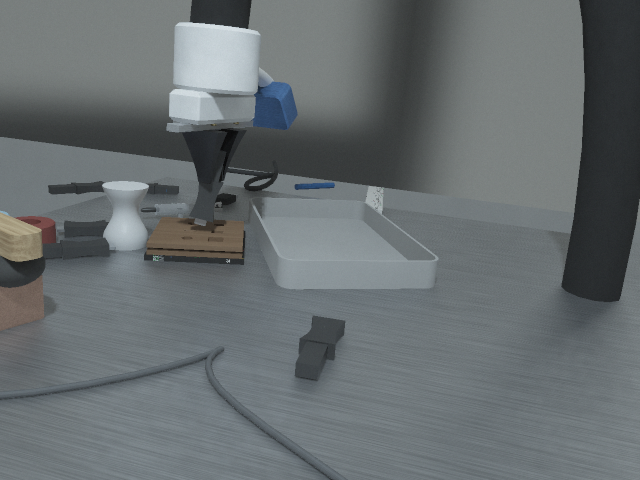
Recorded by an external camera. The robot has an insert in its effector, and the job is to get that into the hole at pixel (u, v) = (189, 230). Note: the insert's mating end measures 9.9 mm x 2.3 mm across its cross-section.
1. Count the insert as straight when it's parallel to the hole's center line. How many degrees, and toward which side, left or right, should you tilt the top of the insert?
12 degrees, left
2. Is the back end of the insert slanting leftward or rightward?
It slants rightward.
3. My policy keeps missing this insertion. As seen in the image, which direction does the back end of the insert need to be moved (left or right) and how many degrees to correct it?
Left, 12 degrees
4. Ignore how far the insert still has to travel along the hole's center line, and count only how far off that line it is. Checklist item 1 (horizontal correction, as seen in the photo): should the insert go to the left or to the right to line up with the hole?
Left
